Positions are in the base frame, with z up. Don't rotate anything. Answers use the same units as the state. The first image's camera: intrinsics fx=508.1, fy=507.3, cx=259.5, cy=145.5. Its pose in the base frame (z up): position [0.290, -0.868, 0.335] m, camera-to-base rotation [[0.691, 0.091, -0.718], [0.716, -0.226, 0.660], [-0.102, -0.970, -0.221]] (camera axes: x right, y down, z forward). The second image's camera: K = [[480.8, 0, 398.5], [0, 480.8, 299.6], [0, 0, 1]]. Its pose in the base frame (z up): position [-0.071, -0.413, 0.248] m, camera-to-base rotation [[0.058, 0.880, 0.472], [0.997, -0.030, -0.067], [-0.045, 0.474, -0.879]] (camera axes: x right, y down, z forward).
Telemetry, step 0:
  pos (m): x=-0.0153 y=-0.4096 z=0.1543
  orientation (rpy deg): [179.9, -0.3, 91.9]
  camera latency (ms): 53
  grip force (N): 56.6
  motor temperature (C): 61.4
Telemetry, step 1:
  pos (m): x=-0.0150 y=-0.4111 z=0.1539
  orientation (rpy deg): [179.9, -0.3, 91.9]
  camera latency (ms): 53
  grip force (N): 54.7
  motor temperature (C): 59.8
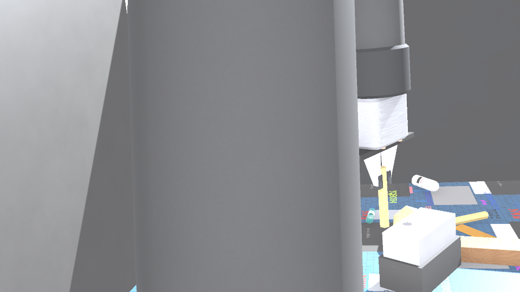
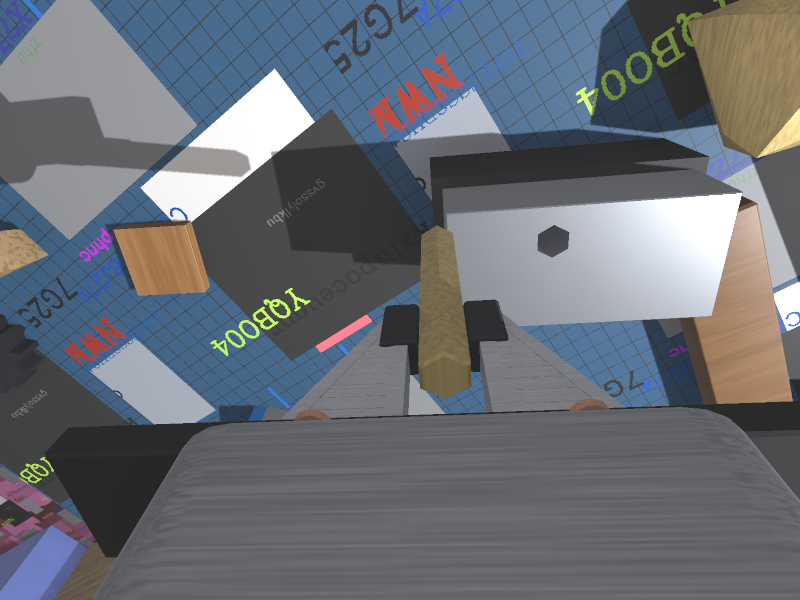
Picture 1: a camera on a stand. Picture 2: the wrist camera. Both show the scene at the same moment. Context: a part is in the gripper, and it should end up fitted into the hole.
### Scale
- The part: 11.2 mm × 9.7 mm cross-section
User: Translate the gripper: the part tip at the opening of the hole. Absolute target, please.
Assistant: x=-0.0098 y=-0.3728 z=0.1443

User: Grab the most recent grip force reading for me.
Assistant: 54.7 N

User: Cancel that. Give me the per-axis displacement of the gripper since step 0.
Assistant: x=0.0003 y=-0.0015 z=-0.0004

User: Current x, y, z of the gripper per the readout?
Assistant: x=-0.0150 y=-0.4111 z=0.1539
